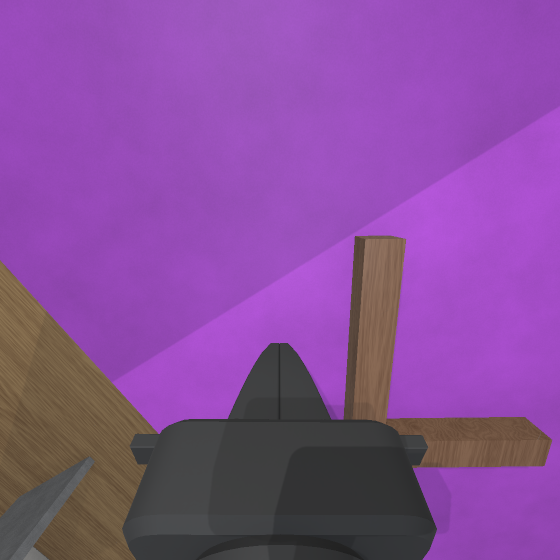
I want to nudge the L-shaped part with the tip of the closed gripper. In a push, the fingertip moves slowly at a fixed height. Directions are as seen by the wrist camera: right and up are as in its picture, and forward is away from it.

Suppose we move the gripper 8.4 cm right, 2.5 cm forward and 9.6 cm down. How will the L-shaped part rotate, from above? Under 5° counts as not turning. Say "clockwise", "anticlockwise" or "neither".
anticlockwise

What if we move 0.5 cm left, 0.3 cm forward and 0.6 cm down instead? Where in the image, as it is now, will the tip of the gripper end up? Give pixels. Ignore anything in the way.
(272, 355)
